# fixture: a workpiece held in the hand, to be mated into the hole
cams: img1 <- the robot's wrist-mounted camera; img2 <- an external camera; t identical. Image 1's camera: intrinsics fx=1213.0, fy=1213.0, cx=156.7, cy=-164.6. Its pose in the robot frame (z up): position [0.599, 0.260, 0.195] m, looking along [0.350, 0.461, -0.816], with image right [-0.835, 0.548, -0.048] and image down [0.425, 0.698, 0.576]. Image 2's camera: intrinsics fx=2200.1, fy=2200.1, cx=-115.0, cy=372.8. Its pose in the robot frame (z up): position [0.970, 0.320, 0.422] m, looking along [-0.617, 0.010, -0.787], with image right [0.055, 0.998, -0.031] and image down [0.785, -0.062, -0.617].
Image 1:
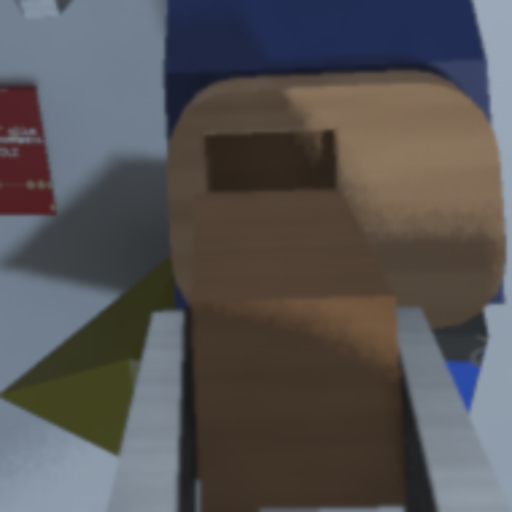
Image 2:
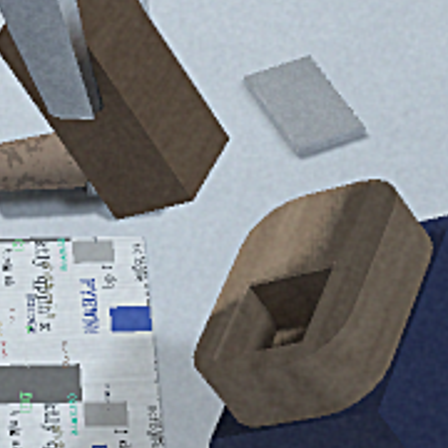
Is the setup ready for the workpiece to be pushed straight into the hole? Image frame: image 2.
Not yet. Swing the workpiece's rear end 3° to the left and 3° toward the viewer, pivoting on its tip. Then slide it straight in.
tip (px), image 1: (271, 266)
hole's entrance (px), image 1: (273, 199)
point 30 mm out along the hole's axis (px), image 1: (270, 247)
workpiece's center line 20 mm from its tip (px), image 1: (280, 314)
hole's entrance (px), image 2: (273, 311)
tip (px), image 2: (173, 179)
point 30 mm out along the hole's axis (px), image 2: (196, 211)
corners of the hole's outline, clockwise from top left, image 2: (247, 284), (331, 265), (300, 340), (215, 357)
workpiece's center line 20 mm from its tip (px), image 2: (121, 103)
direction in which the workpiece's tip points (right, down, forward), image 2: [0.57, 0.72, 0.40]
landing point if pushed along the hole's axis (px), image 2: (273, 310)
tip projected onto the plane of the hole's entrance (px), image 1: (274, 199)

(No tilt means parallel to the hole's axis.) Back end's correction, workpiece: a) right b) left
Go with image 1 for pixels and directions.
b

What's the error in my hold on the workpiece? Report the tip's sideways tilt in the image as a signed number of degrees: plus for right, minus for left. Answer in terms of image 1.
-4°
